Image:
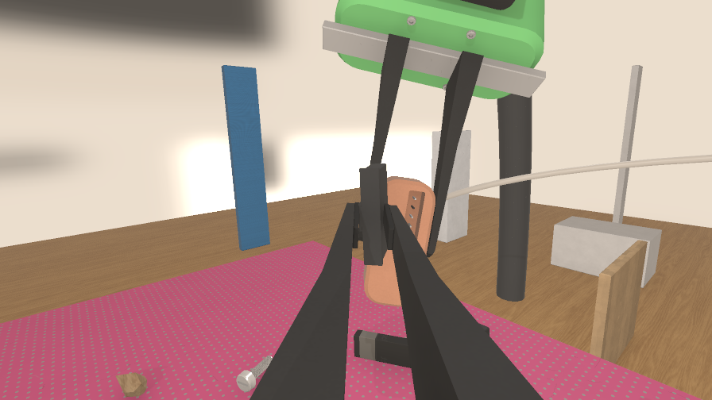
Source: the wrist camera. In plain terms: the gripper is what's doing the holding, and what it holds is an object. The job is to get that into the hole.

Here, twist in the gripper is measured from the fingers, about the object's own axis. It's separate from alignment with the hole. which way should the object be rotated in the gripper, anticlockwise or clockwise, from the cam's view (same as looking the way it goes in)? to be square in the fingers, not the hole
clockwise
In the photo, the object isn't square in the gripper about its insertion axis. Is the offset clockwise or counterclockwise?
Counterclockwise
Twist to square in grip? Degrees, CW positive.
+6°
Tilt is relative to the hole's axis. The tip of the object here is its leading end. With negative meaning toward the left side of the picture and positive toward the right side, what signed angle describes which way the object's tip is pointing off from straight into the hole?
+15°
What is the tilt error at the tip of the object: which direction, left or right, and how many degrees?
Right, 15°
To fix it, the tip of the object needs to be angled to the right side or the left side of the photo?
It needs to be angled to the left side.
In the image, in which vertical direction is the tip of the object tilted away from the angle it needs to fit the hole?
Up
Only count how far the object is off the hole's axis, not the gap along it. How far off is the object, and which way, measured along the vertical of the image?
12.4 mm toward the top
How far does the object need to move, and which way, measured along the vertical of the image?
12.4 mm toward the bottom
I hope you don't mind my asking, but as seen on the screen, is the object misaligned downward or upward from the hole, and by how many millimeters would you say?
Upward, 12.4 mm
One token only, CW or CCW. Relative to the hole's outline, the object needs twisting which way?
CW
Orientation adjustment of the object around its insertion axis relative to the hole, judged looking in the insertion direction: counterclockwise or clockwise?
clockwise
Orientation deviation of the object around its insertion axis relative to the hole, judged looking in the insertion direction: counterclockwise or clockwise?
counterclockwise
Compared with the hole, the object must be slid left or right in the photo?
Right
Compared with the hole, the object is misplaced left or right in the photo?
Left
